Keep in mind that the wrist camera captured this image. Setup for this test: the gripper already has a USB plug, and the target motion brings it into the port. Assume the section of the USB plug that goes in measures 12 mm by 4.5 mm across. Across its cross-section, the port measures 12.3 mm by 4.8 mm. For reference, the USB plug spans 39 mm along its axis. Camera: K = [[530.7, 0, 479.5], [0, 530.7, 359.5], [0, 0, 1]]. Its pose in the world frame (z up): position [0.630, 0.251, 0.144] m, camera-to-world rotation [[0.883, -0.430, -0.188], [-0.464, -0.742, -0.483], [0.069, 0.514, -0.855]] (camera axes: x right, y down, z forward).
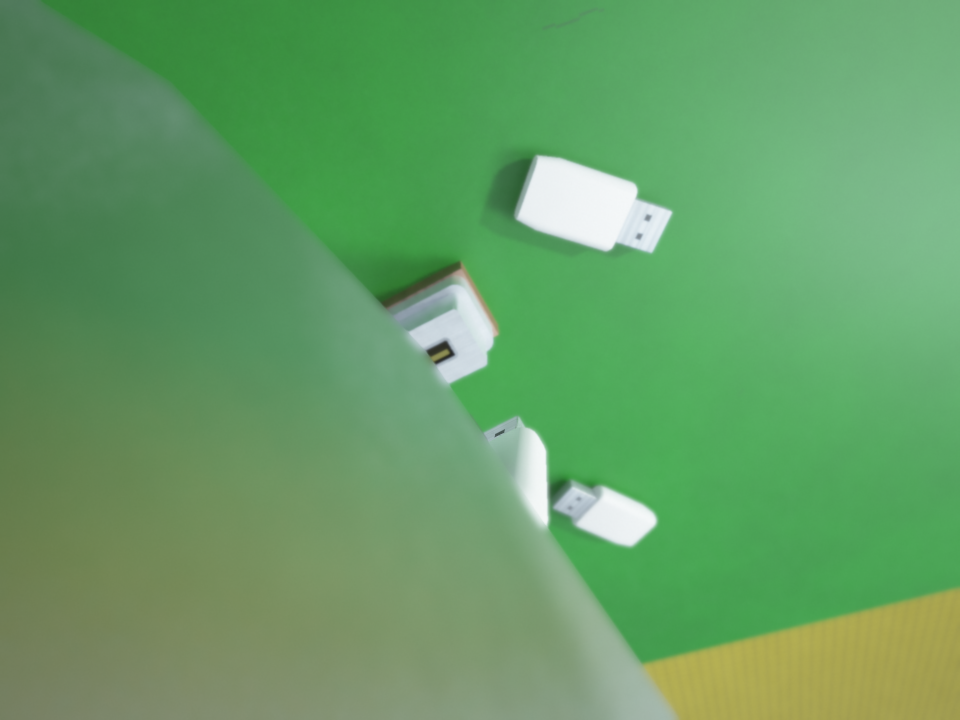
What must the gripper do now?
Swing the USB plug's tail end 8° right and 14° to the far side, pivoting on its tip. Twist it 2° clockwise, as seen from its tail end. Move the USB plug 14.5 mm left and 2.5 mm to the far side. Then slide it straight in.
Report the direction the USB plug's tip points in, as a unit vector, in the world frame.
[0.00, -0.38, -0.93]
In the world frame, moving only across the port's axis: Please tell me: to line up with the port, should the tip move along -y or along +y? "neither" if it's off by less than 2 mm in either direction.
+y
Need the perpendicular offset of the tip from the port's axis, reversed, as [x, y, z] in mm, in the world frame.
[-13.7, 5.3, -0.6]
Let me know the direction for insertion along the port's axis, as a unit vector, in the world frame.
[0.00, -0.10, -0.99]
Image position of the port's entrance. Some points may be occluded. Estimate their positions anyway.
[429, 358]
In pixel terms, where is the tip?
[495, 439]
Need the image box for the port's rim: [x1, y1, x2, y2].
[403, 339, 456, 376]
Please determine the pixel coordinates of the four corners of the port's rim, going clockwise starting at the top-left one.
[403, 361], [446, 339], [456, 355], [413, 376]
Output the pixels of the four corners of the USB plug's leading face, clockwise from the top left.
[461, 443], [518, 414], [530, 435], [473, 464]
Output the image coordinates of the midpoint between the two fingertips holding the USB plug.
[480, 483]
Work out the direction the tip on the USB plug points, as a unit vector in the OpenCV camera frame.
[0.11, -0.20, 0.97]
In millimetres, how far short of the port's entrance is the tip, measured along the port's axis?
38.7 mm
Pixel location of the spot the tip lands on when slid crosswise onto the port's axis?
[416, 448]
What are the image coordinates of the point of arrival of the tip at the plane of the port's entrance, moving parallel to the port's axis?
[488, 351]
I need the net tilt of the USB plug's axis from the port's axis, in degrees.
16
